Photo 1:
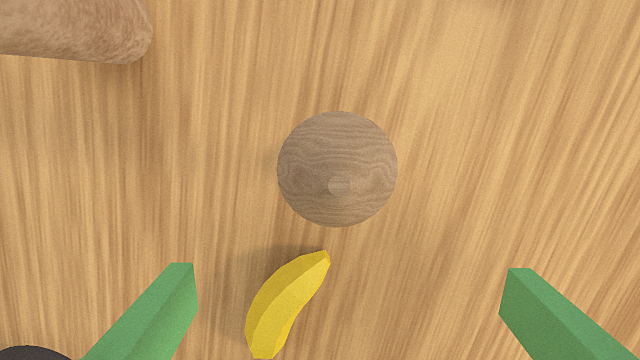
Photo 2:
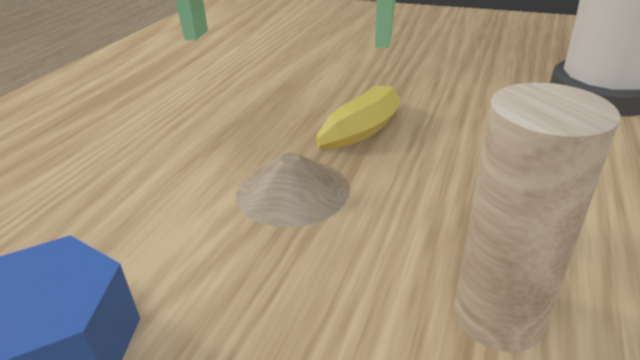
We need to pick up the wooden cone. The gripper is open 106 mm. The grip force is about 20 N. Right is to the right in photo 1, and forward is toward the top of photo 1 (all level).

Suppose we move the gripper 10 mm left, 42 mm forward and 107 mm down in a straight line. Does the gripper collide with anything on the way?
Yes
